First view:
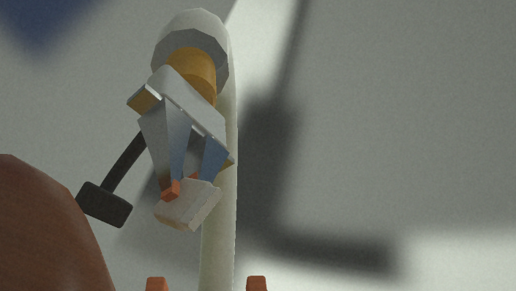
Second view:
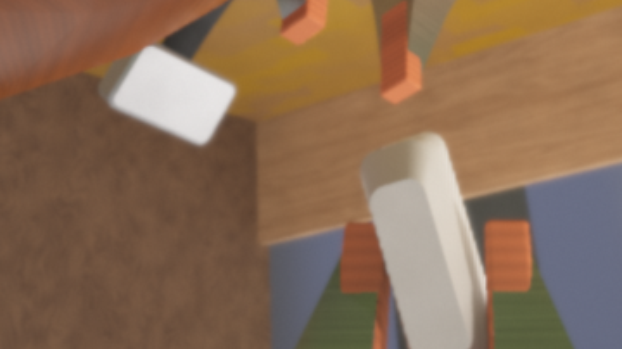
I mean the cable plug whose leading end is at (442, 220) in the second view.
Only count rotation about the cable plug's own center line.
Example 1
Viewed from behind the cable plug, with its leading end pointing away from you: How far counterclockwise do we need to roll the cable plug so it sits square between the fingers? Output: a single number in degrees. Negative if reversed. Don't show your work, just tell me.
-16
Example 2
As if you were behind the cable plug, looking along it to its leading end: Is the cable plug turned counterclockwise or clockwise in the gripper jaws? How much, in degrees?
16° counterclockwise
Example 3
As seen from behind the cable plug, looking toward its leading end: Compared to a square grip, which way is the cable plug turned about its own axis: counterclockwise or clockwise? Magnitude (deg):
16° counterclockwise
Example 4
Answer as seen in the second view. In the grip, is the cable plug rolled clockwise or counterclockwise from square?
Counterclockwise
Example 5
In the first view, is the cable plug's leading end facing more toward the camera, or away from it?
Toward
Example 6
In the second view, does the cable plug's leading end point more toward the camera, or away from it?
Away
